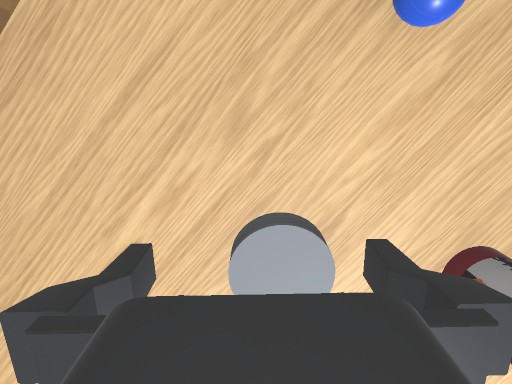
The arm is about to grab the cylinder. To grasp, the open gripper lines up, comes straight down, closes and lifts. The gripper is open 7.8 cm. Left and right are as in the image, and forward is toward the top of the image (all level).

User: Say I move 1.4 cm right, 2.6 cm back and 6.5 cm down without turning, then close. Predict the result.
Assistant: It's held firmly, and lifts cleanly.
